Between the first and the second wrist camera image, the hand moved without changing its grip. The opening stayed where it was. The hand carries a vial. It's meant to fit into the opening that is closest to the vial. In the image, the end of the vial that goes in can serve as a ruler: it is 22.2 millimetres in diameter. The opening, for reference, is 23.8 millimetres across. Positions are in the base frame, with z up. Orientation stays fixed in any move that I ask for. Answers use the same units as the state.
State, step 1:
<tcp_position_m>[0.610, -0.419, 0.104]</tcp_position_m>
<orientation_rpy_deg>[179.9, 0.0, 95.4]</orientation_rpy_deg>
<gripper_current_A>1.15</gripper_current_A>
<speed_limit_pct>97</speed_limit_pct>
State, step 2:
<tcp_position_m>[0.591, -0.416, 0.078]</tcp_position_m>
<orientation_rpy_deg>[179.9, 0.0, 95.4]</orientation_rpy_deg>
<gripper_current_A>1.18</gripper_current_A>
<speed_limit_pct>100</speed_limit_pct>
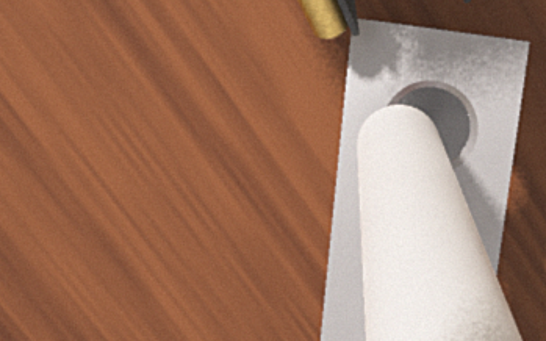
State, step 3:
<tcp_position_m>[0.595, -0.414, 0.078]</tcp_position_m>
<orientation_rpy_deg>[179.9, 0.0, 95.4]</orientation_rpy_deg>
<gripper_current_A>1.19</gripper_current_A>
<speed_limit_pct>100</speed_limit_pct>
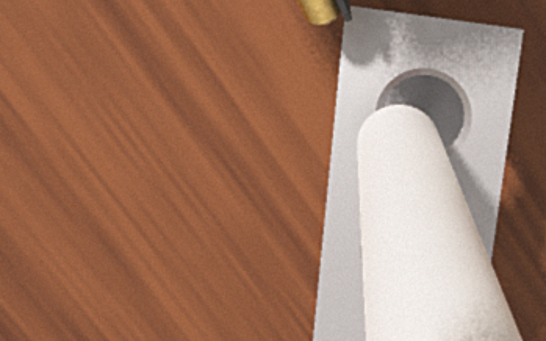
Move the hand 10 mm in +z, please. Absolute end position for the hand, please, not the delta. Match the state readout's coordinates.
[0.595, -0.414, 0.088]
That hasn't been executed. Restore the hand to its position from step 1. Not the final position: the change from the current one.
[0.015, -0.005, 0.026]
